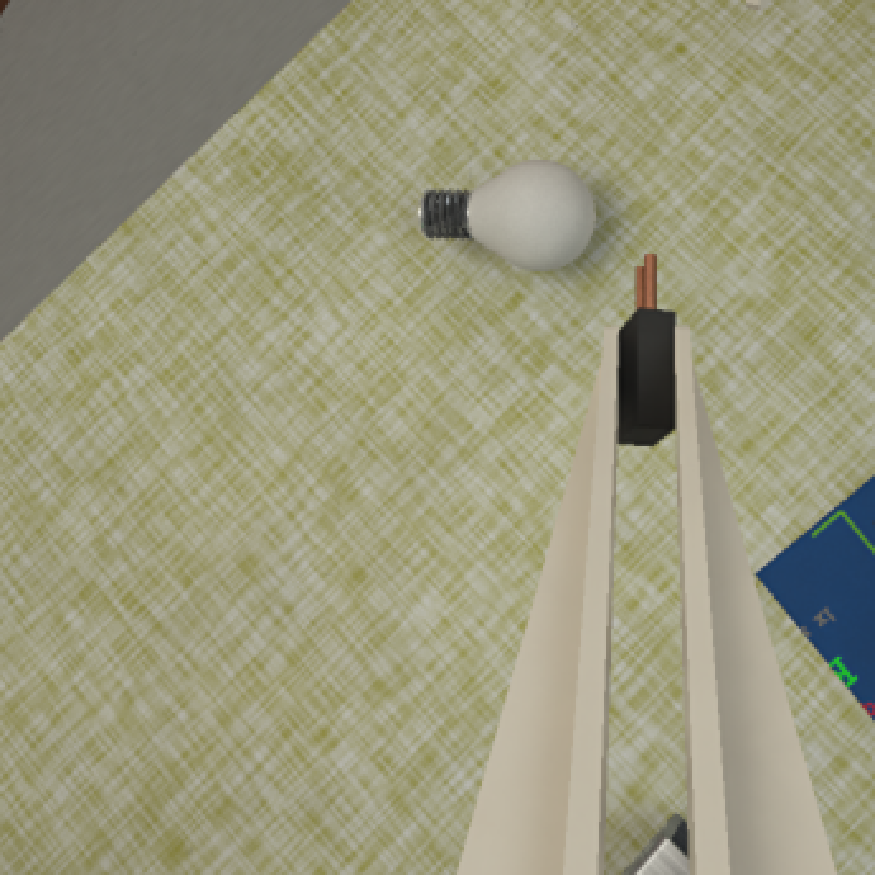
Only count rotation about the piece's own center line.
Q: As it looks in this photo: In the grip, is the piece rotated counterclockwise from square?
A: No
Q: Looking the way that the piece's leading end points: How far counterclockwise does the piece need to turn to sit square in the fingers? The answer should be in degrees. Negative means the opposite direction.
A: 17.3
